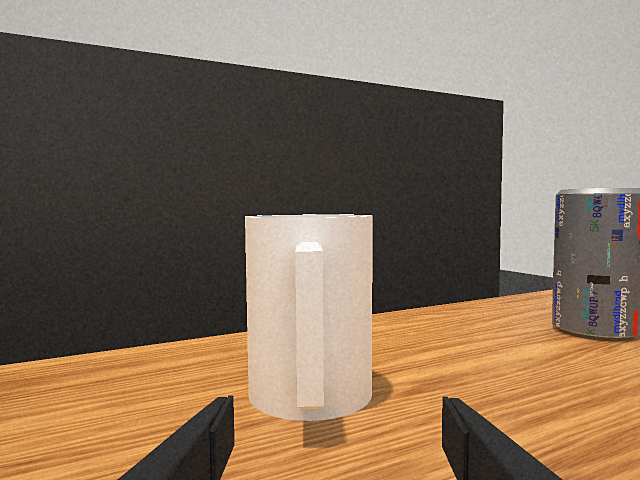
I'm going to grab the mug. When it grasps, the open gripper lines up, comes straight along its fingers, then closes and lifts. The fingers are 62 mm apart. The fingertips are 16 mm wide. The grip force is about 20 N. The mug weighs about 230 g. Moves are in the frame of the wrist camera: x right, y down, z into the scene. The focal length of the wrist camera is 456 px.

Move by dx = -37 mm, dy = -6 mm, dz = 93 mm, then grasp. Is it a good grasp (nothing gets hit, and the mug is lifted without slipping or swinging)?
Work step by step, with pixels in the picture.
Open fingertips: (195, 335) and (317, 335)
Their height above the table: 45 mm
Way in: a finger hits the mug at (316, 335).
Answer: No

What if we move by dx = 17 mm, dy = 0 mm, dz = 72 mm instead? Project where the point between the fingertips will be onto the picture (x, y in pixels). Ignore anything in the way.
(367, 358)

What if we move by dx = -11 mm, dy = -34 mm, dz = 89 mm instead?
(307, 280)

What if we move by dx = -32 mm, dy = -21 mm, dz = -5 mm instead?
(227, 354)

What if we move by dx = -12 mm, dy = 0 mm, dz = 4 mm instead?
(298, 415)

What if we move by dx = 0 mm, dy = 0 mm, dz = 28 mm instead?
(334, 389)

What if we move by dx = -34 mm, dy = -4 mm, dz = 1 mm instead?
(224, 405)

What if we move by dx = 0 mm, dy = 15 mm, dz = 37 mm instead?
(333, 421)

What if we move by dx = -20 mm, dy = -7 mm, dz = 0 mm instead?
(269, 397)
